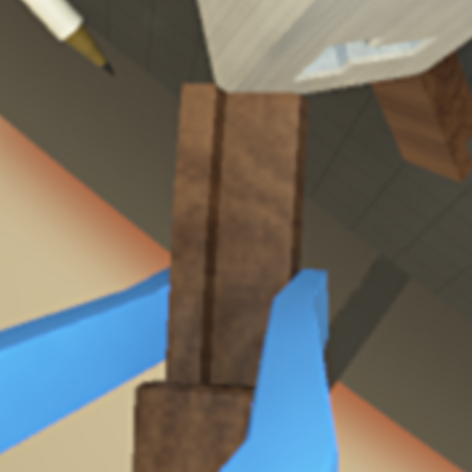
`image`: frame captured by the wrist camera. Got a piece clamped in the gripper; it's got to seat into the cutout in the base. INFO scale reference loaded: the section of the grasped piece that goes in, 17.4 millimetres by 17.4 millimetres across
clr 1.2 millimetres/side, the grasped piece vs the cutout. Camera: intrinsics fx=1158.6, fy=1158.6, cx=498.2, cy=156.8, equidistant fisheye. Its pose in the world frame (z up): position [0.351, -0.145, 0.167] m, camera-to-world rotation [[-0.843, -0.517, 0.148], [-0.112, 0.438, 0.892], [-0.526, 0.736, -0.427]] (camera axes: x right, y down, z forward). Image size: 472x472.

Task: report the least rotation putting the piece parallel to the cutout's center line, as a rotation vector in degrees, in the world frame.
[-4, -16, 4]
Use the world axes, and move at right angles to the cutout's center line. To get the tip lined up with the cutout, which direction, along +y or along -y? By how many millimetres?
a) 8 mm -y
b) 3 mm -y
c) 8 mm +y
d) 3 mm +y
c
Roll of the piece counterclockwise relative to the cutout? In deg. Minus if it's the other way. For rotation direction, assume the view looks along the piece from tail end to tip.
30
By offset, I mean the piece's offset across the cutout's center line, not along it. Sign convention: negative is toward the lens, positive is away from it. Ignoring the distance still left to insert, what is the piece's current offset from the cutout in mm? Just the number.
-10
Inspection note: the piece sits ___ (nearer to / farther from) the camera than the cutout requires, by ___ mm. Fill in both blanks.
Nearer to, 10 mm
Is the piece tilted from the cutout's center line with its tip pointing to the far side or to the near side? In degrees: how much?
Far side, 1 deg
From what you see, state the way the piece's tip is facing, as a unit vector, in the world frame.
[0.51, -0.30, -0.81]
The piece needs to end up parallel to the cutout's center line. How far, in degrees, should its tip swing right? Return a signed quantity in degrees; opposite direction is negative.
-17
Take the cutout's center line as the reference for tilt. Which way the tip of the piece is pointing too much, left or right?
It points too much to the right.
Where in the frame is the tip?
[251, 96]
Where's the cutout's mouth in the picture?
[369, 55]
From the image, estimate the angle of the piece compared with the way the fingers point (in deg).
73 deg
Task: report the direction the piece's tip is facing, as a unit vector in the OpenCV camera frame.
[0.03, -0.99, 0.15]
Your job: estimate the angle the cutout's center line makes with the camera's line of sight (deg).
78 deg
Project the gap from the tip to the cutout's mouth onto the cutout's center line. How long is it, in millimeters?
4 mm
